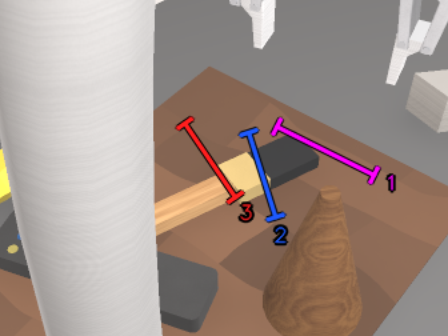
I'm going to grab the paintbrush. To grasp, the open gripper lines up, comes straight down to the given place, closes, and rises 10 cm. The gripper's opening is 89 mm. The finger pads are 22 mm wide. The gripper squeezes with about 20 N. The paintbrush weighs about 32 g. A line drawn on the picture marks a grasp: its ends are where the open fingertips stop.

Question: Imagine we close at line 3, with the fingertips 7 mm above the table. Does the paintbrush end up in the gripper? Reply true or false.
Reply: false
